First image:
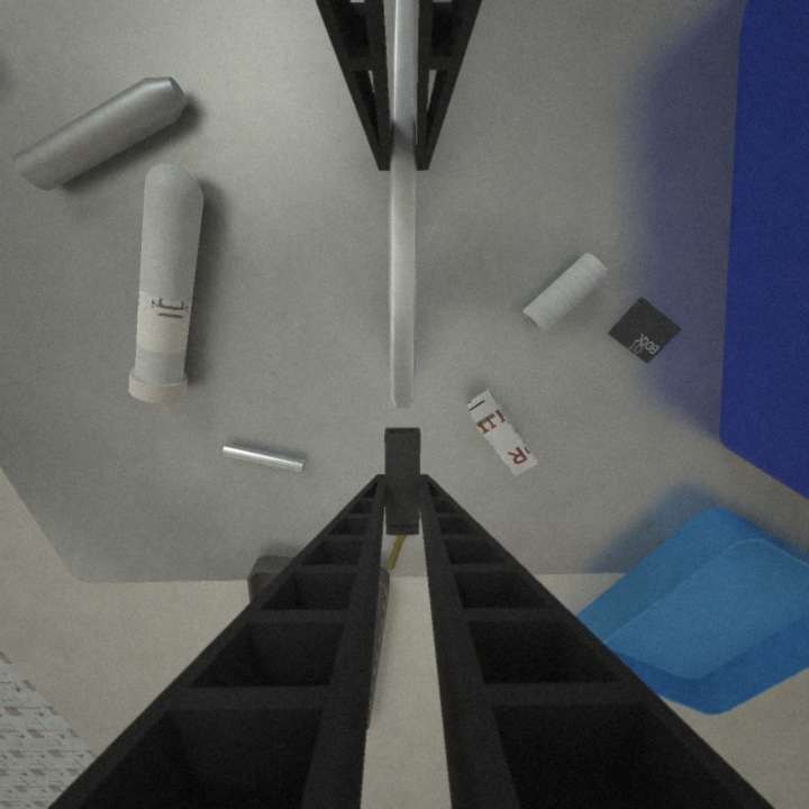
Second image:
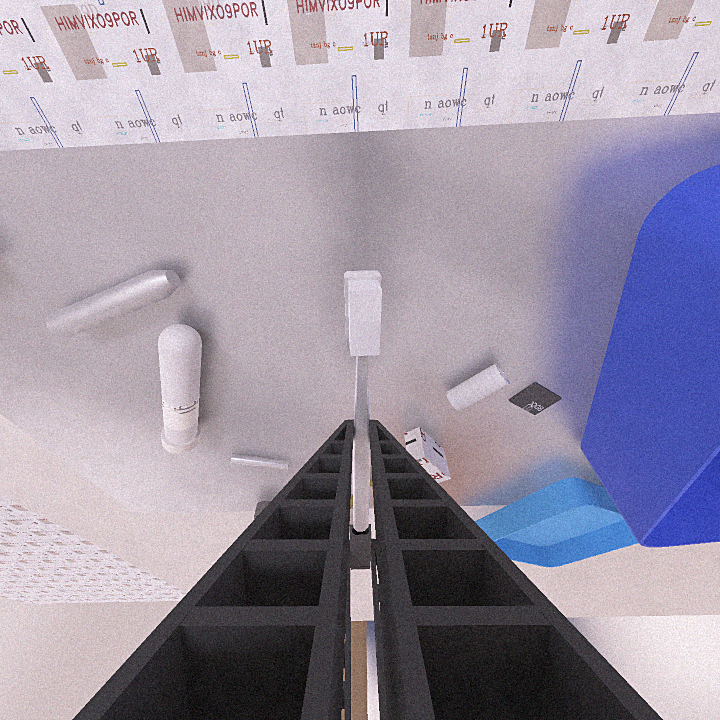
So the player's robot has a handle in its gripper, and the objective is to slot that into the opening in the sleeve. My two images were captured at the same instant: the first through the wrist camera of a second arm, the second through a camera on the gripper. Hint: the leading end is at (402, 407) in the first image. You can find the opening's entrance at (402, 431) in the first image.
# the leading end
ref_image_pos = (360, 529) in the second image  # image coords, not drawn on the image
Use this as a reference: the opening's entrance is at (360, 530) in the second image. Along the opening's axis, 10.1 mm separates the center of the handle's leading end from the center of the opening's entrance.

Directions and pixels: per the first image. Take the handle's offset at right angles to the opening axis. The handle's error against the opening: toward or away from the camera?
Toward
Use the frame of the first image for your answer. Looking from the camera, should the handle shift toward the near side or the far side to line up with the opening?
Far side
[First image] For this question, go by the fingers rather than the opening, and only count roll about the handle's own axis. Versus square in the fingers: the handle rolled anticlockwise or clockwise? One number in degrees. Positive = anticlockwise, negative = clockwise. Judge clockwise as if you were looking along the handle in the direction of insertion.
4
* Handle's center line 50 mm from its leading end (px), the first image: (403, 246)
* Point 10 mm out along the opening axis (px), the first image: (402, 404)
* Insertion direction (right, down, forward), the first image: [0.00, 0.96, 0.27]
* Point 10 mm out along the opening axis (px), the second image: (360, 521)
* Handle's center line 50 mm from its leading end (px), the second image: (361, 472)
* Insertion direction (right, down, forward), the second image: [0.00, 0.84, 0.54]
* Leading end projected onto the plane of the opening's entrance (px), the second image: (360, 539)
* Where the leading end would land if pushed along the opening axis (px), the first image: (402, 436)
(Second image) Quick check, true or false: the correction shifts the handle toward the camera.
False
